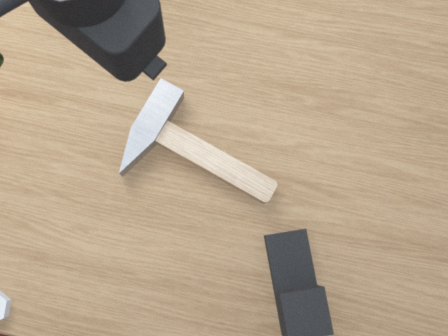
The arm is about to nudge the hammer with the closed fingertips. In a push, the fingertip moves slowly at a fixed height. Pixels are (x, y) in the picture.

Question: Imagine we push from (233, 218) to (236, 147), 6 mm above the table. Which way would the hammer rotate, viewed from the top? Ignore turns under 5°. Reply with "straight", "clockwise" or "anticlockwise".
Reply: anticlockwise

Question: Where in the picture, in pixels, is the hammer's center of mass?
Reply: (157, 125)
